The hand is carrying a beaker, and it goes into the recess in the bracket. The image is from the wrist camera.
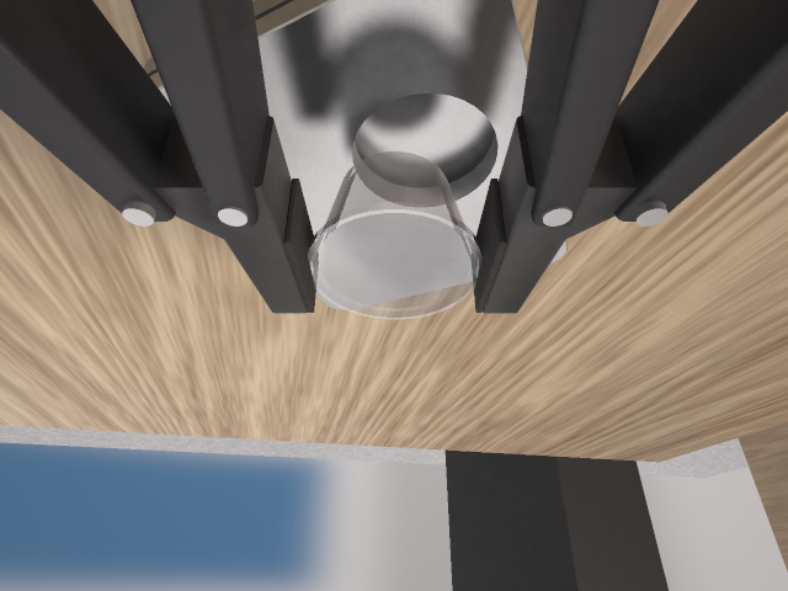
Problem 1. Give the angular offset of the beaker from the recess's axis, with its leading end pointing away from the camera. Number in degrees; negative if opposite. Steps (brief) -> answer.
If it were straight, the beaker would be seen about 46° from end-on
It's seen about 43° from end-on
Its back end leans 46 - 43 = 3° nearer to the camera, so its leading end points further from the camera
Final answer: 3
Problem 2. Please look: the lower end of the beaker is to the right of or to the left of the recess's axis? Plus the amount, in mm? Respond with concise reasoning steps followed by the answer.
Leading end at (395, 196), recess at (424, 157)
Gap along the axis ≈ 10.5 mm
Pushed straight in, it lands at (395, 167)
Its miss has a component of 29.4 px to the left
Scale that way ≈ 3.72 px/mm
Offset = 29.4 / 3.72 = 7.9 mm
Final answer: left, 7.9 mm
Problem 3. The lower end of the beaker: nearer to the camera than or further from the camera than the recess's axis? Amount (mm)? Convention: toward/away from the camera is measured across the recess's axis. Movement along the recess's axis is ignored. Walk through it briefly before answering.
Leading end at (395, 196), recess at (424, 157)
Gap along the axis ≈ 10.5 mm
Pushed straight in, it lands at (395, 167)
Its miss has a component of 9.0 px further from the camera
Scale that way ≈ 2.86 px/mm
Offset = 9.0 / 2.86 = 3.1 mm
Final answer: further, 3.1 mm
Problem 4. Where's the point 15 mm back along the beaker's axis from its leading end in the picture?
(395, 239)
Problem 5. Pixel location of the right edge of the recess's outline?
(497, 155)
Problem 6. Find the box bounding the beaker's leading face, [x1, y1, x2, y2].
[341, 151, 449, 233]
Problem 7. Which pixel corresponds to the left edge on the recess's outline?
(352, 160)
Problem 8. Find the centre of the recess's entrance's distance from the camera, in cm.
13.1 cm
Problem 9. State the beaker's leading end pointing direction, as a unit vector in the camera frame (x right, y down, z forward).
[0.00, -0.83, 0.56]
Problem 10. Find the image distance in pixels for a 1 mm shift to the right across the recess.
3.8
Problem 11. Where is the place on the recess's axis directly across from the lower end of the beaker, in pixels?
(425, 186)
